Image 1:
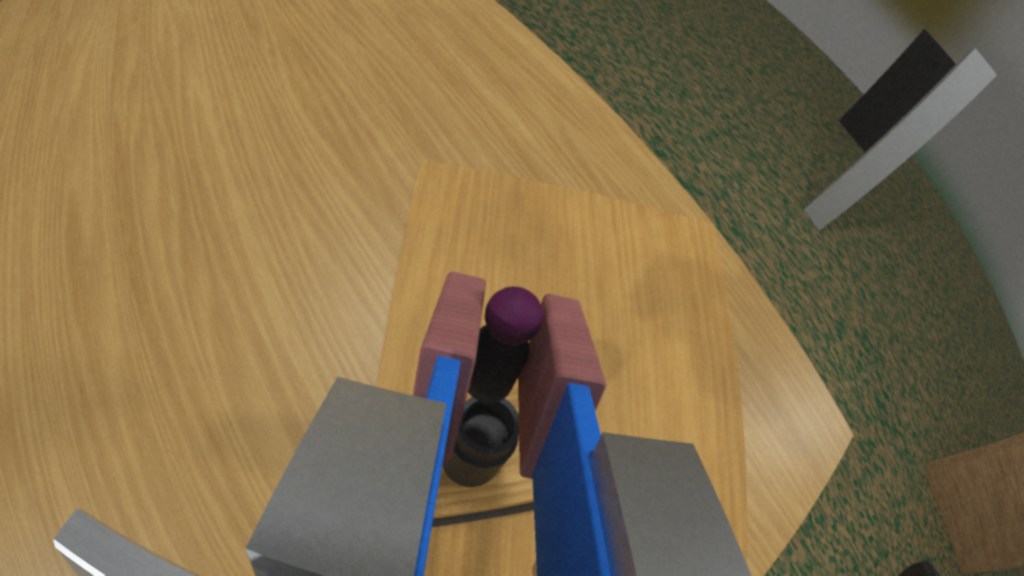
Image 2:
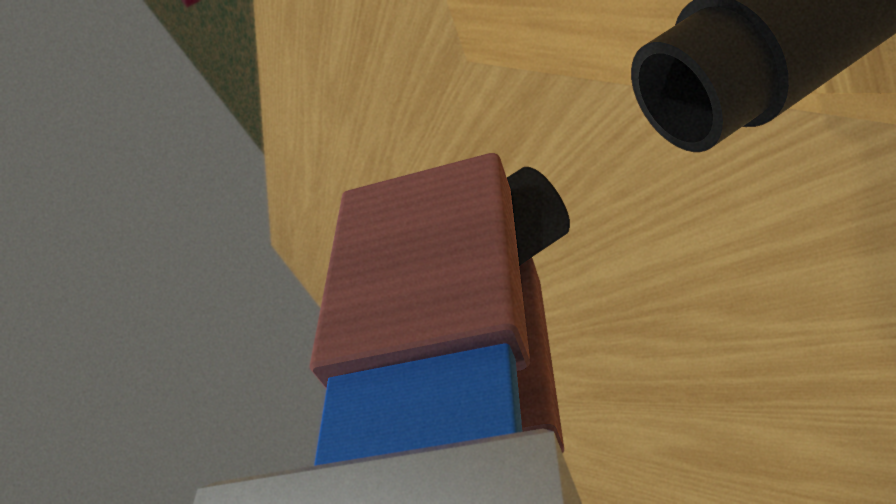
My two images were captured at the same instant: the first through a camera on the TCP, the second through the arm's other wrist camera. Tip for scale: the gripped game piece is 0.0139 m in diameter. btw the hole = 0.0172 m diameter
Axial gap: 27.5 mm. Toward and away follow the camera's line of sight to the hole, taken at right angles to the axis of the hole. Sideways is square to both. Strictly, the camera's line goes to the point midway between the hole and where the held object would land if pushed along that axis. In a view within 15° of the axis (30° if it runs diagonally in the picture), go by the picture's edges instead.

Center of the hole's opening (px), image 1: (489, 422)
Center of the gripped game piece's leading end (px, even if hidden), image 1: (487, 380)
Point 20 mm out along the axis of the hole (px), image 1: (499, 401)
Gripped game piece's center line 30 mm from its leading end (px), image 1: (510, 323)
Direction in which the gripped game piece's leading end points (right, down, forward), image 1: [-0.21, 0.59, 0.78]
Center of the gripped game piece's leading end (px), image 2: (546, 199)
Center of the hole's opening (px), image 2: (673, 99)
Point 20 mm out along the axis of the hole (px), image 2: (583, 159)
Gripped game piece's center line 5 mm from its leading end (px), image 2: (523, 214)
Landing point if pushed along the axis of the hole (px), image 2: (666, 118)
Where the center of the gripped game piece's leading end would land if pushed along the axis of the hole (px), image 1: (475, 413)
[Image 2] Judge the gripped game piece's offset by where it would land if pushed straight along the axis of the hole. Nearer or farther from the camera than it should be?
farther
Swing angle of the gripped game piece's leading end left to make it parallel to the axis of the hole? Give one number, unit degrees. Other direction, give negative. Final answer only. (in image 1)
0
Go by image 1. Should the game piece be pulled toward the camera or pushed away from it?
pulled
